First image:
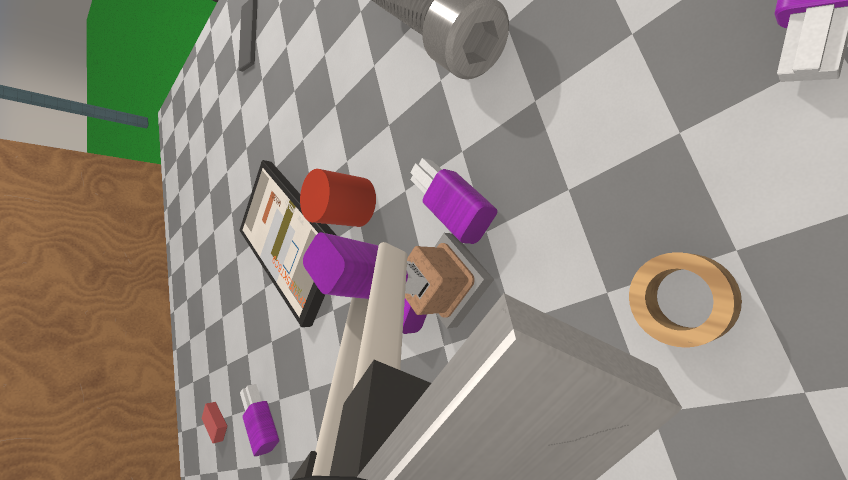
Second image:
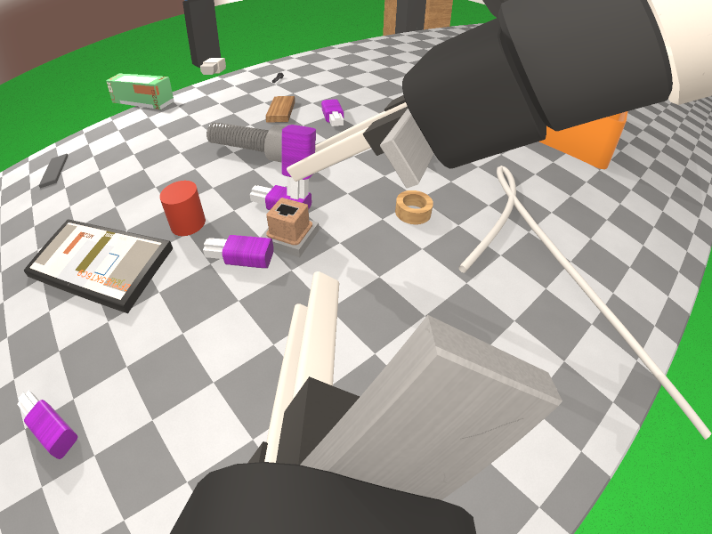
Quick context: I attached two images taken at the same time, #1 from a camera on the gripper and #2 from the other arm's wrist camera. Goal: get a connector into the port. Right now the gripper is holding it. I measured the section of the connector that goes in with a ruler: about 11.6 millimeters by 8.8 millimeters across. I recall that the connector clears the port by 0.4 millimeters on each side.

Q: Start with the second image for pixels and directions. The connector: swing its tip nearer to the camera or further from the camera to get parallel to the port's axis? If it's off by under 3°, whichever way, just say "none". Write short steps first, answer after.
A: Tip at (297, 195)
30 mm back along its center line: (298, 151)
If it were straight, that would be at (294, 154)
The difference has a component of 3.3 px further from the camera
At about 0.86 px/mm, that's 3.3 / 0.86 = 3.8 mm
Its tail end leans asin(3.8 / 30) = 7° that way, so its tip points nearer to the camera
Answer: further
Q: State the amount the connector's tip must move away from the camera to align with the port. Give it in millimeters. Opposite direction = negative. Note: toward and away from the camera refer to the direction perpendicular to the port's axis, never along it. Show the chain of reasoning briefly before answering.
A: The second image: tip at (297, 195), port at (287, 209)
The first image: tip at (414, 278), port at (416, 280)
Let g be the gap along the axis, d the offset away from the second image's camera, and s the offset to the right in the second image
s ≈ 7.5 mm
In the second image it looks 8.2 mm out along the axis: 0.78 g + 0.62 d - 0.01 s = 8.2
In the first image it looks -0.8 mm across the axis (down is positive): -0.98 d + 0.2 s = -0.8
Solving: g = 8.7 mm, d = 2.3 mm
Answer: -2.3
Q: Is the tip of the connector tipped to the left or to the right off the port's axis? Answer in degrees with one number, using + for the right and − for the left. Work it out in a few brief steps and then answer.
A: Tip at (297, 195)
30 mm back along its center line: (298, 151)
If it were straight, that would be at (294, 154)
The difference has a component of 4.6 px to the right
At about 1.7 px/mm, that's 4.6 / 1.7 = 2.7 mm
Its tail end leans asin(2.7 / 30) = 5° that way, so its tip points to the left
Answer: -5
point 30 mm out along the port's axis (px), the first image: (355, 280)
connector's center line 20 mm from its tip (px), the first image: (377, 271)
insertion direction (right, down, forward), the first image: [0.70, 0.06, 0.71]
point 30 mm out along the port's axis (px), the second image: (282, 170)
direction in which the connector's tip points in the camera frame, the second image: [-0.09, 0.77, 0.63]
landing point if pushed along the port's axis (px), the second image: (298, 205)
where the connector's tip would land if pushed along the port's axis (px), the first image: (430, 278)
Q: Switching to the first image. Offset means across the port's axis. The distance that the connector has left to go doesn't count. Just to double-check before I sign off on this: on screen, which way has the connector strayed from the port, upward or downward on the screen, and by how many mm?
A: Upward, 0.8 mm
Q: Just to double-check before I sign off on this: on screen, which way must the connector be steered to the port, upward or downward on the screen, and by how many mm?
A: Downward, 0.8 mm
